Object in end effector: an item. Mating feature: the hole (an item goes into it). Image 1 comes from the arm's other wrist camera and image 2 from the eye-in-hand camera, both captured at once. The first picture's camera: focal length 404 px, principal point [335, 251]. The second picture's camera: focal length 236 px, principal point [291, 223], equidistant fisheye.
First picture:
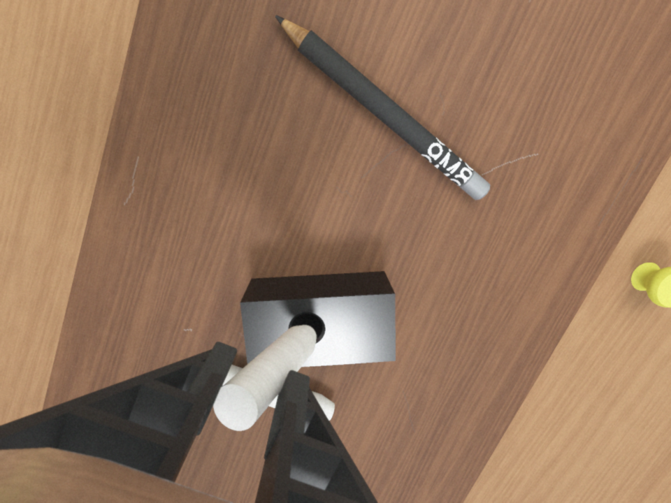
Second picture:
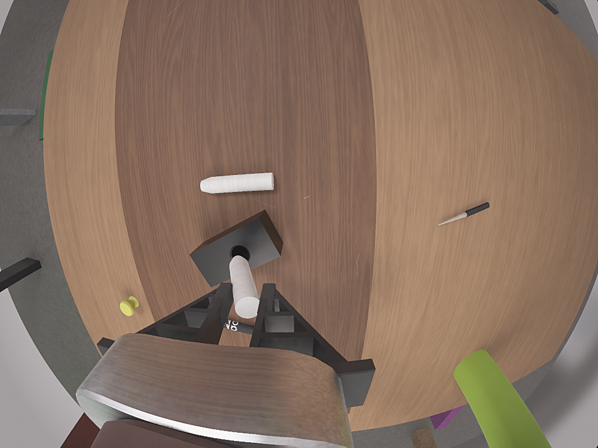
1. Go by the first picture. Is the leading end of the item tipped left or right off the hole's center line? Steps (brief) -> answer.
Leading end at [305, 335]
50 mm back along its center line: [253, 388]
If it were straight, that would be at [300, 411]
The difference has a component of 49.0 px left
At about 3.2 px/mm, that's 49.0 / 3.2 = 15.3 mm
Its back end leans asin(15.3 / 50) = 18° that way, so its leading end points right
Answer: Right

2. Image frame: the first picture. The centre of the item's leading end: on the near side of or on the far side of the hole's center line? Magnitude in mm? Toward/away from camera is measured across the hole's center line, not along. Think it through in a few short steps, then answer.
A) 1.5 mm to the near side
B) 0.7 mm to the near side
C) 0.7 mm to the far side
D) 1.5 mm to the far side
The first picture: leading end at [305, 335], hole at [307, 329]
The second picture: leading end at [238, 261], hole at [239, 255]
Let g be the gap along the axis, d the offset away from the first picture's camera, and s the offset to the right in the first picture
s ≈ -0.3 mm
In the first picture it looks 2.7 mm out along the axis: 0.46 g + 0.89 d = 2.7
In the second picture it looks 4.6 mm out along the axis: 0.46 g - 0.53 d + 0.72 s = 4.6
Solving: g = 8.8 mm, d = -1.5 mm
Answer: A

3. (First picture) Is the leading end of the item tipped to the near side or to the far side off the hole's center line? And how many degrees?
Far side, 7 deg
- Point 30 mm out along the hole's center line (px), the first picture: [304, 365]
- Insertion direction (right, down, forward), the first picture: [-0.04, -0.28, 0.96]
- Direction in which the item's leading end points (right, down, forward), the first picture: [0.26, -0.14, 0.96]
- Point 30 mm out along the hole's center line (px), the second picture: [229, 272]
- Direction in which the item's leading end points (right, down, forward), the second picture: [-0.29, -0.25, 0.92]
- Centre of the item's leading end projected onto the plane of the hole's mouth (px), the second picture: [240, 256]
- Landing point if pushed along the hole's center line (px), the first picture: [306, 326]
